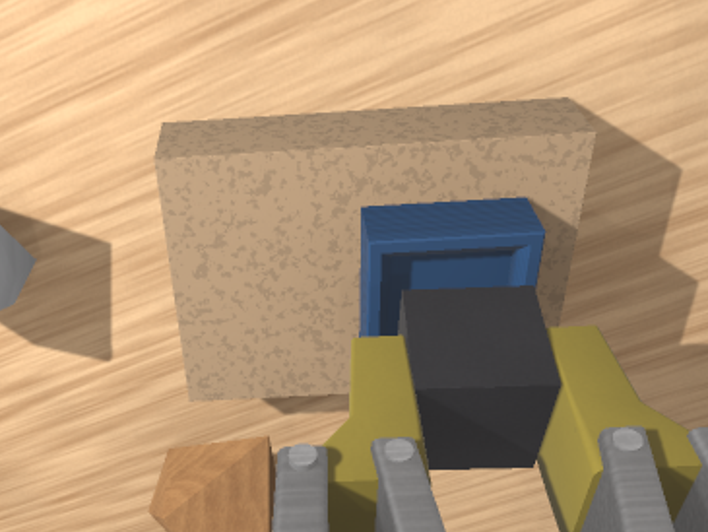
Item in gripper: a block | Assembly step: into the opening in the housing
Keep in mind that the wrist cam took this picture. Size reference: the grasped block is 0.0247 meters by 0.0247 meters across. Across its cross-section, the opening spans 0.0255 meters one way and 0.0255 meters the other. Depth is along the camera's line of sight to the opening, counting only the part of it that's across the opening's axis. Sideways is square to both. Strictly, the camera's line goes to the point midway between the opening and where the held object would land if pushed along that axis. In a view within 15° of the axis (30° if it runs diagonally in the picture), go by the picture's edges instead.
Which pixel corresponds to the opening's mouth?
(450, 312)
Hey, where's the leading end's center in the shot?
(459, 333)
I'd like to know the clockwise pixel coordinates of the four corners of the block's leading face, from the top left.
(401, 289), (534, 285), (511, 372), (393, 375)
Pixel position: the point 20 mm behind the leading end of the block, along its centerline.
(474, 411)
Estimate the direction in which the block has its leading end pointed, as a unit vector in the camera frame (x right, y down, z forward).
[0.01, -0.78, 0.62]
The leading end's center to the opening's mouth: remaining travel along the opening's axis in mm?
9 mm
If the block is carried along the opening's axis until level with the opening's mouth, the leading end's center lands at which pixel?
(451, 307)
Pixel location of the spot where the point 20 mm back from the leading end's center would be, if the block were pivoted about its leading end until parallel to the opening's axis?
(480, 394)
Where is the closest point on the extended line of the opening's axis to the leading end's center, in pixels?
(458, 337)
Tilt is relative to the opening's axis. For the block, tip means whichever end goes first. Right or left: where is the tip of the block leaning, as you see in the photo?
right
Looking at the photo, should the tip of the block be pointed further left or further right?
It should be pointed further left.
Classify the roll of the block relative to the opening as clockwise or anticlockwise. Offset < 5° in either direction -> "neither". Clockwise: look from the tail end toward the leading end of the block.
neither
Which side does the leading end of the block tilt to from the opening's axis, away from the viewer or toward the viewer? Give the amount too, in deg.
toward, 10.7°
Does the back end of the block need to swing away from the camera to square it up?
No
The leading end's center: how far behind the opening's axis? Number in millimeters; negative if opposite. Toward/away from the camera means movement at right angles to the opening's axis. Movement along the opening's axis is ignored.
-1
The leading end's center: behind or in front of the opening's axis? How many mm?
in front, 1 mm
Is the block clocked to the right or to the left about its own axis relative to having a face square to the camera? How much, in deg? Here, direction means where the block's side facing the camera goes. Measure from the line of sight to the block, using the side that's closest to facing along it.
right, 13.8°
